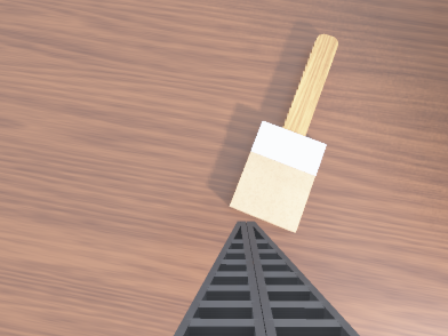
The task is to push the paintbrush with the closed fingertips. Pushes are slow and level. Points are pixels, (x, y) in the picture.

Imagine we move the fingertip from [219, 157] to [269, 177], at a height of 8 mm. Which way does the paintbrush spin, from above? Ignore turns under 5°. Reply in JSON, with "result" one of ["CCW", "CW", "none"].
{"result": "CCW"}
